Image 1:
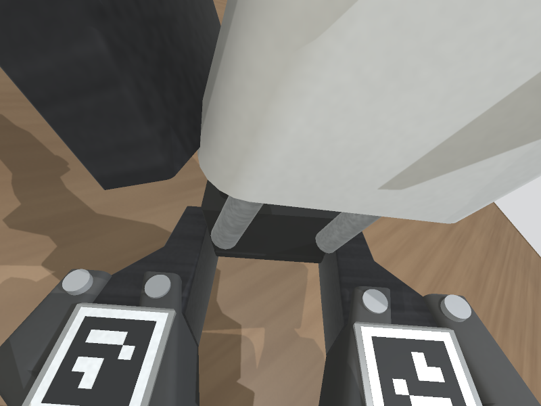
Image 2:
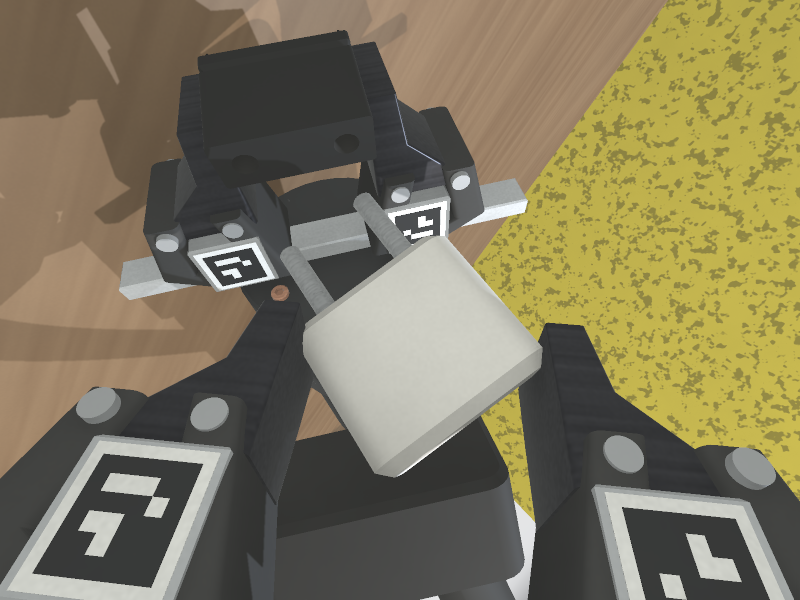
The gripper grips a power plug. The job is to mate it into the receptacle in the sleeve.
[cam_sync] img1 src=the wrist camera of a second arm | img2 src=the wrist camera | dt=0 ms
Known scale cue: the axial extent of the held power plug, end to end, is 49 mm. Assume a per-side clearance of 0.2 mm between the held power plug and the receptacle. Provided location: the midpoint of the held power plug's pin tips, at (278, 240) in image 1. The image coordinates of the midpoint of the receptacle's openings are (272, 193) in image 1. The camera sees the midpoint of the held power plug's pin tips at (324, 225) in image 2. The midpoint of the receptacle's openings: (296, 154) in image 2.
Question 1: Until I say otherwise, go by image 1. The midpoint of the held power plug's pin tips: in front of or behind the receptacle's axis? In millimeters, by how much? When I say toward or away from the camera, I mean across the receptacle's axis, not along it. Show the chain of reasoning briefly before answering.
Image 1: leading end at (278, 240), receptacle at (272, 193)
Image 2: leading end at (324, 225), receptacle at (296, 154)
Let g be the gap along the axis, d the offset away from image 1's camera, and s the offset to the right in image 1
s ≈ 1.8 mm
In image 1 it looks -8.0 mm out along the axis: 0.6 g + 0.8 d - 0.02 s = -8.0
In image 2 it looks 14.7 mm out along the axis: 0.72 g - 0.69 d - 0.06 s = 14.7
Solving: g = 6.4 mm, d = -14.8 mm
Answer: in front, 14.8 mm
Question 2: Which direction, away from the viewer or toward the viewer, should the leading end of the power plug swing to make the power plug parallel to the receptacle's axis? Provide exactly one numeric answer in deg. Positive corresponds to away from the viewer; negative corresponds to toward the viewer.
+2
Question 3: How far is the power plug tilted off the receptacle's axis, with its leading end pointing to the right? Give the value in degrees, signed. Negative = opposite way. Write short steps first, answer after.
Leading end at (278, 240)
30 mm back along its center line: (409, 98)
If it were straight, that would be at (297, 77)
The difference has a component of 119.8 px to the right
At about 11.45 px/mm, that's 119.8 / 11.45 = 10.5 mm
Its back end leans asin(10.5 / 30) = 20° that way, so its leading end points to the left
Answer: -20
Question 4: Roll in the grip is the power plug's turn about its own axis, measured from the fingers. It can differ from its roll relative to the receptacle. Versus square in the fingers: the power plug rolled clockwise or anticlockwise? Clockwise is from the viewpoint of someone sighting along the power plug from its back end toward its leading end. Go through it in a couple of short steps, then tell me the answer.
Across its leading end, its midline runs from (276, 229) to (279, 252)
Square in the fingers, that would run from (278, 230) to (277, 251)
So it's rolled about 13° anticlockwise
Answer: anticlockwise
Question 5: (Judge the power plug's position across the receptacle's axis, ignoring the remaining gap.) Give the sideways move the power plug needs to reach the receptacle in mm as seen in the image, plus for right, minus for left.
-1.8 mm
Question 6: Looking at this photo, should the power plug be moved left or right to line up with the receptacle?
It should be moved left.
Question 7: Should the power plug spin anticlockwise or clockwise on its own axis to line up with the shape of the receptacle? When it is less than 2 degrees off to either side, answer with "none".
clockwise
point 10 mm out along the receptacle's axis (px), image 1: (274, 162)
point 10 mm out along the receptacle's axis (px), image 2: (304, 197)
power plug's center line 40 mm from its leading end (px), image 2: (436, 378)
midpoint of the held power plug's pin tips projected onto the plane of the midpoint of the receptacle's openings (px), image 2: (319, 201)
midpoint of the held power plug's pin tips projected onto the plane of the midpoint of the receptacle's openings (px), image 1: (276, 256)
